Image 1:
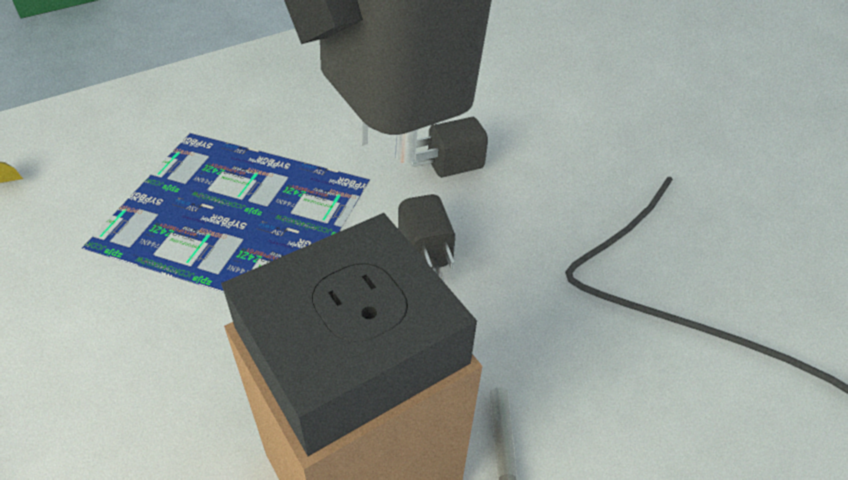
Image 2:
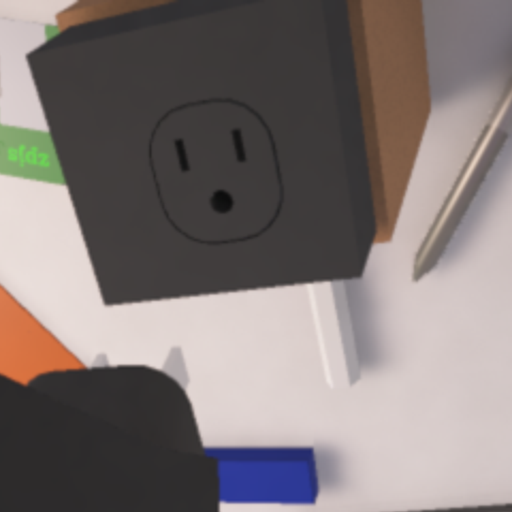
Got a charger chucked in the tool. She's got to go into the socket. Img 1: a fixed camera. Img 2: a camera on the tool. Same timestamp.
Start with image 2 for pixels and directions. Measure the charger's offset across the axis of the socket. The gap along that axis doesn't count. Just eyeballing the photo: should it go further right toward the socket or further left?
It should go further left.
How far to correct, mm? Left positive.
8 mm
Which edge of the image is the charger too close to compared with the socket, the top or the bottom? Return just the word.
bottom
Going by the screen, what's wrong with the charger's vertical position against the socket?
It's low
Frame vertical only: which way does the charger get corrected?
Toward the top
